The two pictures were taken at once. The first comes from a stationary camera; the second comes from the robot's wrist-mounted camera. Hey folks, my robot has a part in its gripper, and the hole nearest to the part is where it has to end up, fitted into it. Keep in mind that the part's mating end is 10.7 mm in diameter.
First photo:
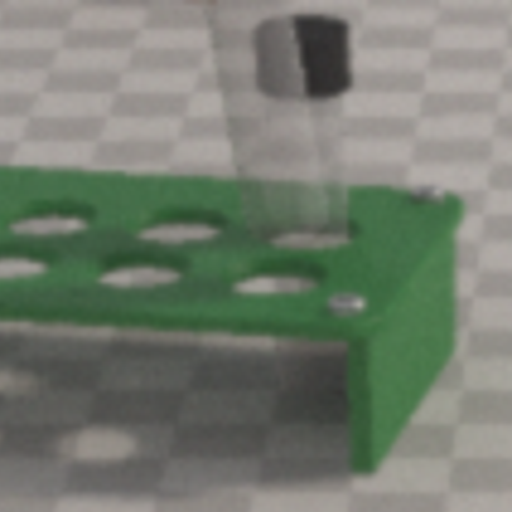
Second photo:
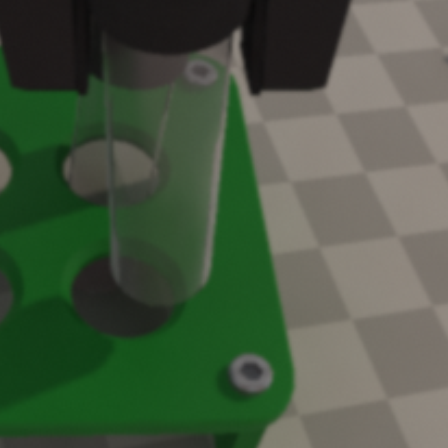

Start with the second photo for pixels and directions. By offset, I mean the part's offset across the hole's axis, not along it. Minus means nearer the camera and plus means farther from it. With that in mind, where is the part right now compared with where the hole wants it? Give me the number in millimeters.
-1.5 mm

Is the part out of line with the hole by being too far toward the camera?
Yes

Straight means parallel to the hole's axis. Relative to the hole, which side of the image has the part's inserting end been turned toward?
Right

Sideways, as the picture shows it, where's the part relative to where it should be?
Too far right

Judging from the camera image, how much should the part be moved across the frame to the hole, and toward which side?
3.5 mm toward the left

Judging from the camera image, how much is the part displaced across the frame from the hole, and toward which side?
3.5 mm toward the right

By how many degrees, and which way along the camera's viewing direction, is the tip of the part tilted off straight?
6.0° away from the camera

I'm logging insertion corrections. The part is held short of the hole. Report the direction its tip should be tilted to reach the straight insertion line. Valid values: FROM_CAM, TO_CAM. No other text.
TO_CAM

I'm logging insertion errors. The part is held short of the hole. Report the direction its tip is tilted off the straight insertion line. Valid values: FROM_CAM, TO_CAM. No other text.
FROM_CAM
